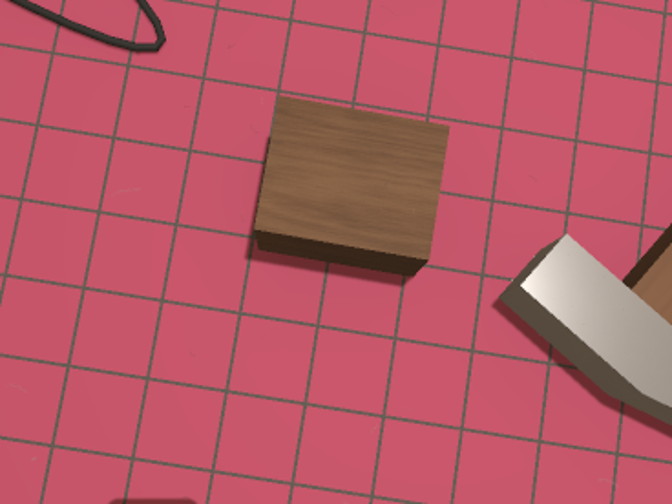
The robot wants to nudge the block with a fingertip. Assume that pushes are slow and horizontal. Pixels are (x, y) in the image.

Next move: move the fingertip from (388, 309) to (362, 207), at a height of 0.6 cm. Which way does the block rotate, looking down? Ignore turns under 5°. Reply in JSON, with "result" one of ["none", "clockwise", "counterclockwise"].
{"result": "counterclockwise"}
